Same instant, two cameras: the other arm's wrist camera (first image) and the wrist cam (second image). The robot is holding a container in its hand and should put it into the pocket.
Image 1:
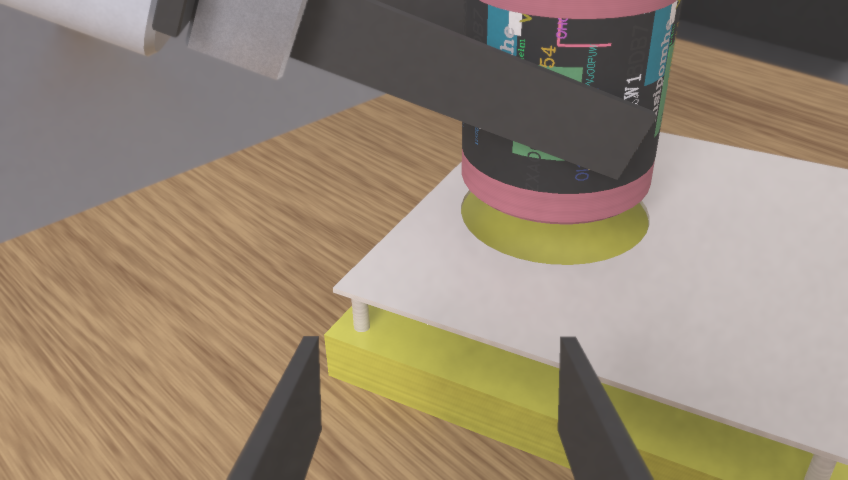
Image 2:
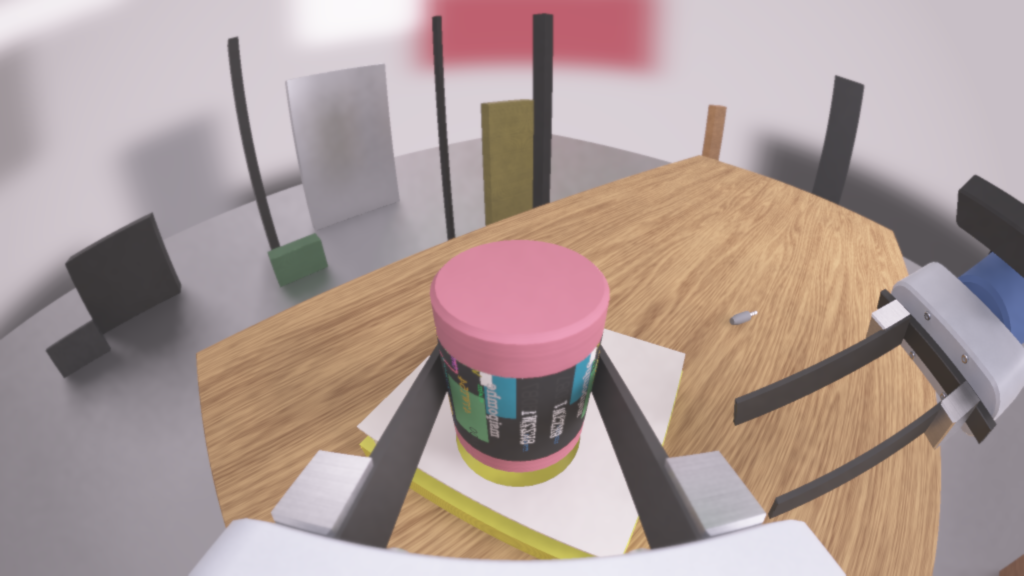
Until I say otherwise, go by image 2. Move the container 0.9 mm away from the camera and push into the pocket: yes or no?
Yes. It's already straight, so go ahead.
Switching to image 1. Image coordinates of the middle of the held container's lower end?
[554, 176]
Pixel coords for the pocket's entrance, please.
[553, 210]
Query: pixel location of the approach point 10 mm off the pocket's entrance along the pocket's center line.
[556, 184]
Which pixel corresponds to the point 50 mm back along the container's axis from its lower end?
[567, 27]
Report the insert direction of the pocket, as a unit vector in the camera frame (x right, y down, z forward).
[0.02, 0.83, 0.56]
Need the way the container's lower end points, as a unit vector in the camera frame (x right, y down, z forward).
[0.02, 0.83, 0.56]
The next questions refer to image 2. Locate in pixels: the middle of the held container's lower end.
[518, 418]
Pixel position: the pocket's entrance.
[518, 431]
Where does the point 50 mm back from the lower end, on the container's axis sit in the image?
[519, 341]
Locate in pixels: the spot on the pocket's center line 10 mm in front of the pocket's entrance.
[518, 420]
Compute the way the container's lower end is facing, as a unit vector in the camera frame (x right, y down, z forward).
[0.01, 0.83, 0.56]
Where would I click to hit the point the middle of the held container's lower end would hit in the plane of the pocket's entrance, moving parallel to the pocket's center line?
[518, 433]
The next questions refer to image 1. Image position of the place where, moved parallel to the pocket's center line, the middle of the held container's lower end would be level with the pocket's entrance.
[551, 210]
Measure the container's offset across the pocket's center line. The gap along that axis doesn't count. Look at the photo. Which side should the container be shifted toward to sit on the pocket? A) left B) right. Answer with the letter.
B
